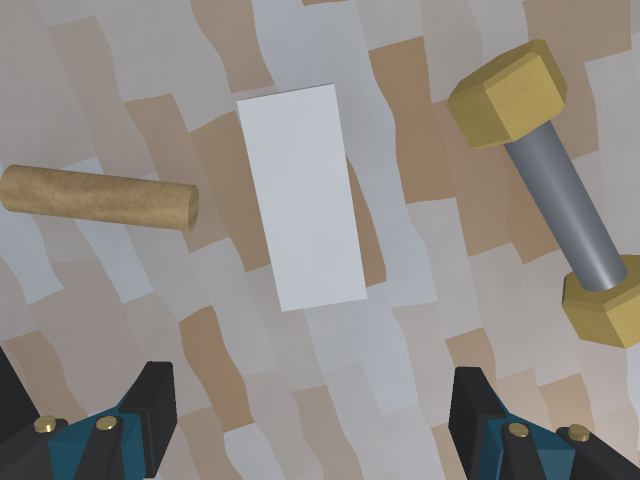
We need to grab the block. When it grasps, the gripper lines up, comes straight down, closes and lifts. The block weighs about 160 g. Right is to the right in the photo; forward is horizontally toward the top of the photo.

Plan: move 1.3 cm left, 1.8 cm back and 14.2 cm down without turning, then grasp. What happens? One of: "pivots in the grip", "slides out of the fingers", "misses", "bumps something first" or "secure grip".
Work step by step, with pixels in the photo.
Open fingertips: [221, 274] and [366, 277]
Their height above the table: 0.3 cm
Way in: clear.
The fingers overlap it by 3.1 cm from their tips.
Width at the pads: 4.6 cm
Once gripped, the pads press on it head-on.
Weight: about 160 g
Center of mass: [306, 198], 5.2 cm horizontally from the middle of where it's gripped
The pads can hold that.
Answer: secure grip

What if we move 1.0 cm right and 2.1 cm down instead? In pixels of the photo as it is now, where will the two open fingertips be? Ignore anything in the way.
[219, 357] and [464, 361]

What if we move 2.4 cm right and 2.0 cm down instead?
[259, 358] and [504, 362]

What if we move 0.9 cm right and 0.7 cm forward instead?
[201, 374] and [480, 379]

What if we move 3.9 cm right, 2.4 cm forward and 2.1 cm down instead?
[301, 295] and [557, 299]

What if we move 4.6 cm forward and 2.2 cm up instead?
[132, 284] and [489, 290]

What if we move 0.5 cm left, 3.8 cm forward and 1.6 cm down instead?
[164, 261] and [433, 266]

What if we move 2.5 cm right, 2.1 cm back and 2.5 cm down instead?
[266, 400] and [497, 404]
